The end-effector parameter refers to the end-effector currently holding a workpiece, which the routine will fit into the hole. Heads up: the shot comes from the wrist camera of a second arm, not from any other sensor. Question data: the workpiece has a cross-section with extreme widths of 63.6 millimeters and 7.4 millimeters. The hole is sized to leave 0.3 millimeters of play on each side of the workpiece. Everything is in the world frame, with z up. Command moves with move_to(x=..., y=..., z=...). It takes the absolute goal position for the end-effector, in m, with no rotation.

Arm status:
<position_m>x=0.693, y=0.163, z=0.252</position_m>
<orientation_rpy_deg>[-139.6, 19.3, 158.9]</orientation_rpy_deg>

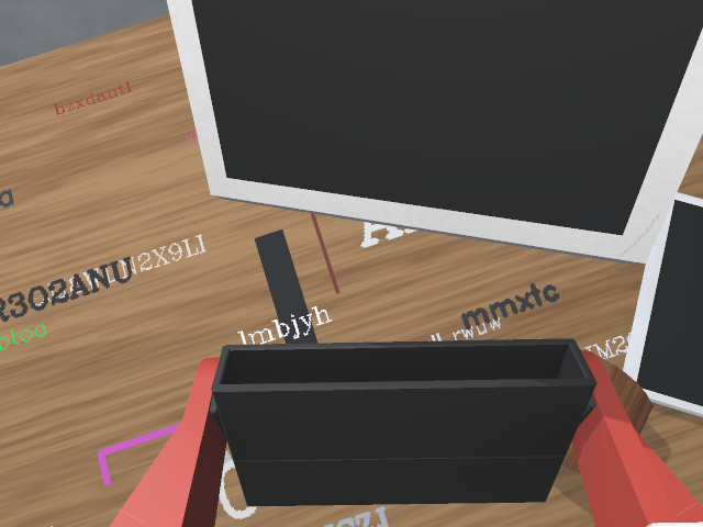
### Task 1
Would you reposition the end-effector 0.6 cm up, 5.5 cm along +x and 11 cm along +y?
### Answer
move_to(x=0.748, y=0.273, z=0.258)
